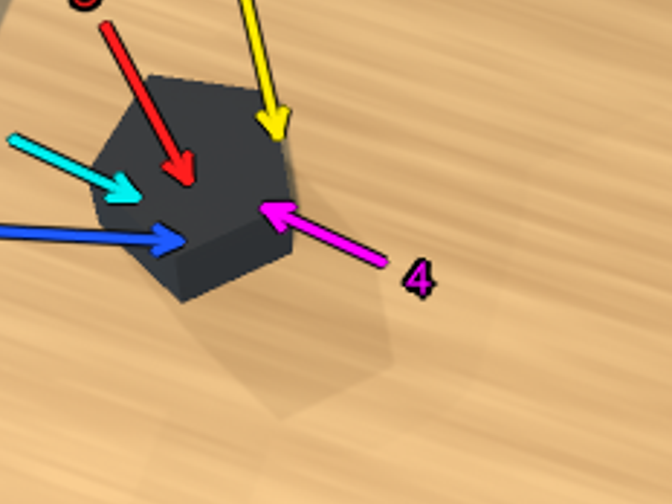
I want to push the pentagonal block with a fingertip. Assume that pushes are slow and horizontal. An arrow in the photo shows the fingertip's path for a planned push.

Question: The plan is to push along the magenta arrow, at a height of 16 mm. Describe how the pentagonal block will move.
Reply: It slides along with almost no turn.
